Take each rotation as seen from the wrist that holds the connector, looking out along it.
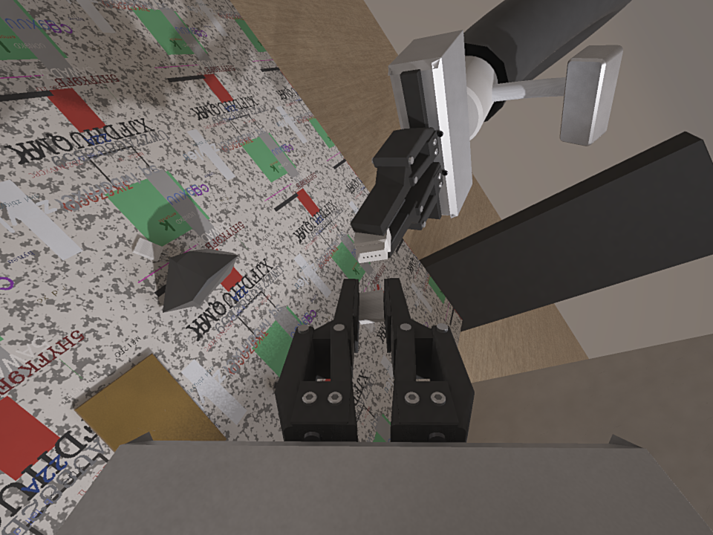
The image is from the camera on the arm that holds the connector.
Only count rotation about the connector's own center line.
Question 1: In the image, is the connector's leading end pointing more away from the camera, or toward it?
Away
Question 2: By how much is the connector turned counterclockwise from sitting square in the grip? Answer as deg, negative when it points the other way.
12.2
